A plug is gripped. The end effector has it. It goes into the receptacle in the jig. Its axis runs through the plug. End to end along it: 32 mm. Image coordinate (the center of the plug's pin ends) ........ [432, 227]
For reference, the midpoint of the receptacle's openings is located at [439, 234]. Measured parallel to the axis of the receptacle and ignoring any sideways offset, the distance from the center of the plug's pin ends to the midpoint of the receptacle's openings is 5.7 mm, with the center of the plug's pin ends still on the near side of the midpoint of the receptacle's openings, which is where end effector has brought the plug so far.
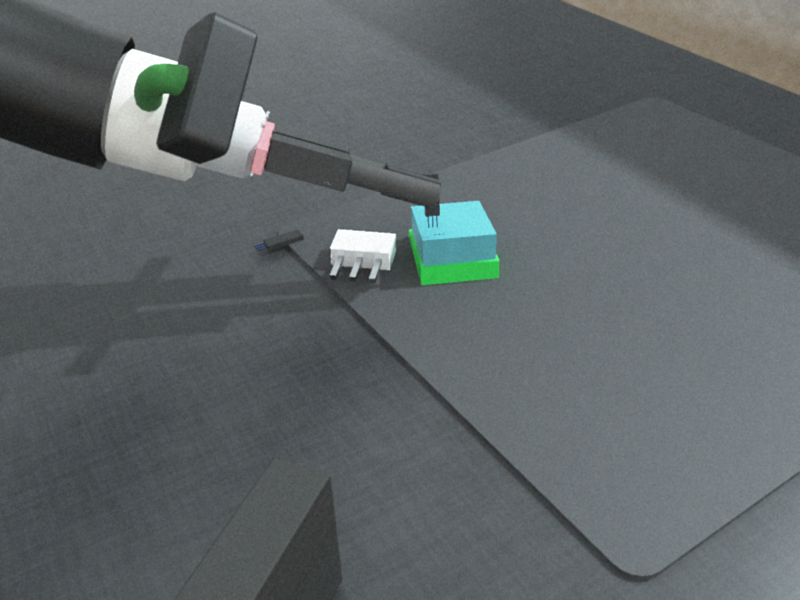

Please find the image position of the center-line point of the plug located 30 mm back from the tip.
[430, 177]

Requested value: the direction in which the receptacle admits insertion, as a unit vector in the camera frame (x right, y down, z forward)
[0.04, 0.86, 0.51]

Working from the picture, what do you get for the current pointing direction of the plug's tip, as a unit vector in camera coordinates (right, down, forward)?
[0.06, 0.94, 0.35]

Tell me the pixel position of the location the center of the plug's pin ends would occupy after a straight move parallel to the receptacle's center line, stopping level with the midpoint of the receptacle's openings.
[433, 236]

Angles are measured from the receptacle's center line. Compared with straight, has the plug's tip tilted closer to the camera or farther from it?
Closer to the camera.

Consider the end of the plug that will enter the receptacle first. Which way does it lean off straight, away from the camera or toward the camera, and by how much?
Toward the camera, 10°

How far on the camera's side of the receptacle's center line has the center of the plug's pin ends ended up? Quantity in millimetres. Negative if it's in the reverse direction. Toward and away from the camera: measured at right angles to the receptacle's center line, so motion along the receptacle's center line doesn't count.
2.4

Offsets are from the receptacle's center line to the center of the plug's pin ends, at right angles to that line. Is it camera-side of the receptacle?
Yes.

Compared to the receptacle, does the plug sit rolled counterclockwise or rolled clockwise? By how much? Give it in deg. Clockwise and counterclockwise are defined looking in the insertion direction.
Hard to tell from this view: somewhere between 8° clockwise and 40° counterclockwise. I'd look again from closer, or from another side.
